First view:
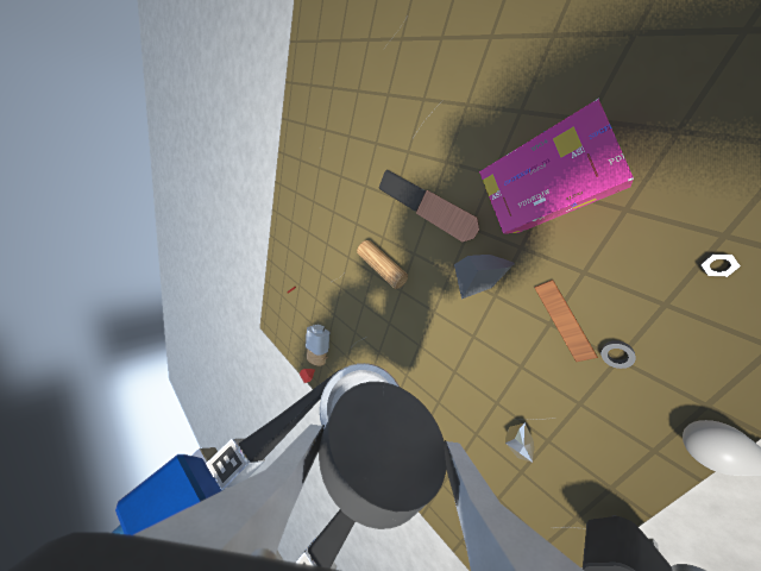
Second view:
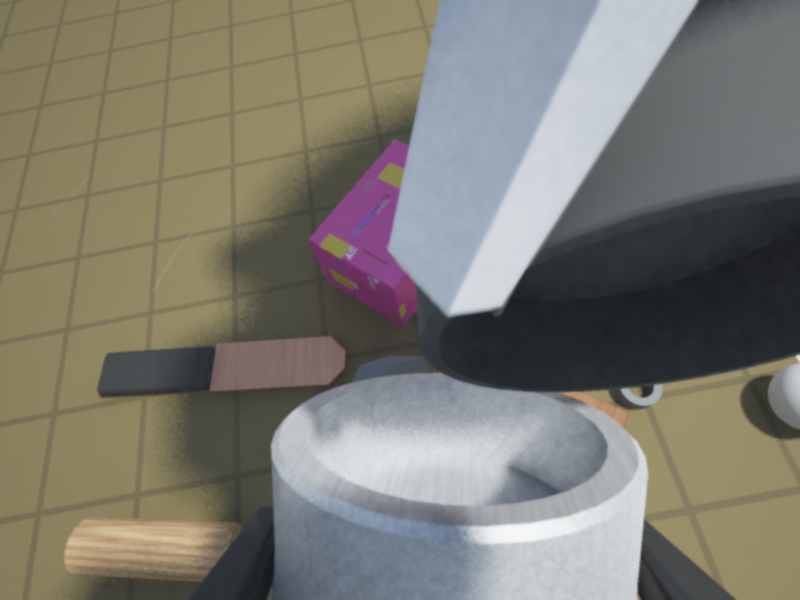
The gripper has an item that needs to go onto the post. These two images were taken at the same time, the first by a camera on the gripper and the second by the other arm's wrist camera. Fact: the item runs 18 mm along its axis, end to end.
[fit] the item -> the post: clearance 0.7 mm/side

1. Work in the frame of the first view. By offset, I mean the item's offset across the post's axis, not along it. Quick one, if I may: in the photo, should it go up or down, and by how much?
Up, 22.0 mm
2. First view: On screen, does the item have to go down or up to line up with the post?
Up
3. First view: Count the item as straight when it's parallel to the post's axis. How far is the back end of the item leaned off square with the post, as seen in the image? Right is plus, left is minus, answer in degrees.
21°
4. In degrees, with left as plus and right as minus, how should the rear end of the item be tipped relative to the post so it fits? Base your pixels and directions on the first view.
+21°
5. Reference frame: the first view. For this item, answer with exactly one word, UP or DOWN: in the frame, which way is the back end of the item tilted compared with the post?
UP
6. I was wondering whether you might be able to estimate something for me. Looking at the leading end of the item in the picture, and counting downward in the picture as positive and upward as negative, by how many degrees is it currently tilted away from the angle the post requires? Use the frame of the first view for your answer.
+26°
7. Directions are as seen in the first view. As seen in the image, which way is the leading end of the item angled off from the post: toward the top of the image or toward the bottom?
bottom
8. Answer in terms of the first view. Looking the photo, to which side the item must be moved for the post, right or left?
Left
